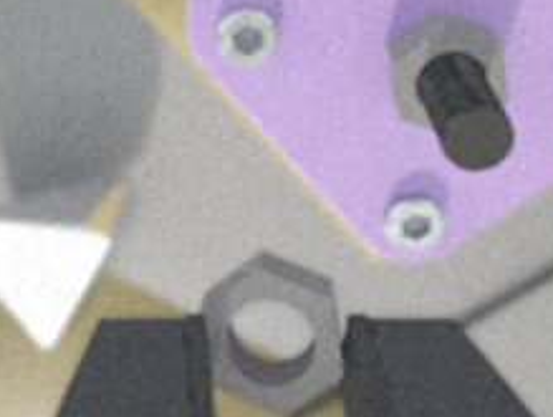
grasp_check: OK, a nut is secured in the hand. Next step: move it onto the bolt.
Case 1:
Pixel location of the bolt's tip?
(479, 141)
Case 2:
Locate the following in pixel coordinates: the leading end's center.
(274, 319)
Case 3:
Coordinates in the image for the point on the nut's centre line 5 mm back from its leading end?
(270, 343)
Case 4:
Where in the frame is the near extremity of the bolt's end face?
(471, 110)
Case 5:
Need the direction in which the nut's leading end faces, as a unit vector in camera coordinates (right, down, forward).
[0.20, -0.11, 0.97]
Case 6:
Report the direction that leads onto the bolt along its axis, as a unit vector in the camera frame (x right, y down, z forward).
[0.07, -0.40, 0.91]
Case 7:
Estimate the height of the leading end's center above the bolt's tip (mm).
11 mm
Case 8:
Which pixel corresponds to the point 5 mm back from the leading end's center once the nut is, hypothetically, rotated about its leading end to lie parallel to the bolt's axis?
(278, 362)
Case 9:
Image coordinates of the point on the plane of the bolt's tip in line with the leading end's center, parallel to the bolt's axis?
(265, 236)
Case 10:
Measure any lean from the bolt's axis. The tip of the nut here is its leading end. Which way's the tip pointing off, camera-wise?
Away from the camera.
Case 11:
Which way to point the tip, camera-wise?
Toward the camera.
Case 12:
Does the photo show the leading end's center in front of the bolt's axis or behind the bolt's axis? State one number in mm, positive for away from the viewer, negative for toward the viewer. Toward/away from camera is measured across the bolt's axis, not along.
4
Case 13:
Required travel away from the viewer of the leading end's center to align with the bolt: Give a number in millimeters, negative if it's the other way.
-4
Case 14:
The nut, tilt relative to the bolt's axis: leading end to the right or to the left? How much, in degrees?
right, 2°
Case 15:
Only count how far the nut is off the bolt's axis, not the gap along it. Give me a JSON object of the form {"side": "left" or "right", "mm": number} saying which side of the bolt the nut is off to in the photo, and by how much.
{"side": "left", "mm": 19}
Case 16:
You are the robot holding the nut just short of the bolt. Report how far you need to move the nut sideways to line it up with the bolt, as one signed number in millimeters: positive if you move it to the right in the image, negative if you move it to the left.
+19 mm
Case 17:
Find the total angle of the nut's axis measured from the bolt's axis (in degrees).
18°
